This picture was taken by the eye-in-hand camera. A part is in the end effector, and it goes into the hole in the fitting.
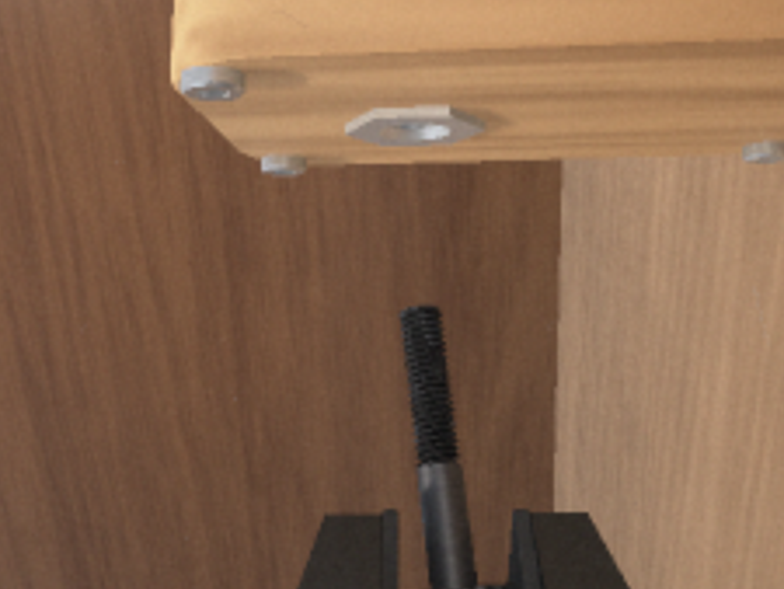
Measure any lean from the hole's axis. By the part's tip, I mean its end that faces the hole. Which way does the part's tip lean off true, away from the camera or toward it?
Away

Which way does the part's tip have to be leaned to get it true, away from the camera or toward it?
Toward

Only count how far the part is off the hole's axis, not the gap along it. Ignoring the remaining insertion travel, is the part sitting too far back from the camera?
Yes.

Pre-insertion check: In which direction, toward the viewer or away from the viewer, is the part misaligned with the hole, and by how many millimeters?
Away from the viewer, 3.1 mm

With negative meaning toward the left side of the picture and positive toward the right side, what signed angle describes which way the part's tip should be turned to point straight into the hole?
+6°

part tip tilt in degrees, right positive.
-6

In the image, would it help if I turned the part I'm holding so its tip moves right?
Yes
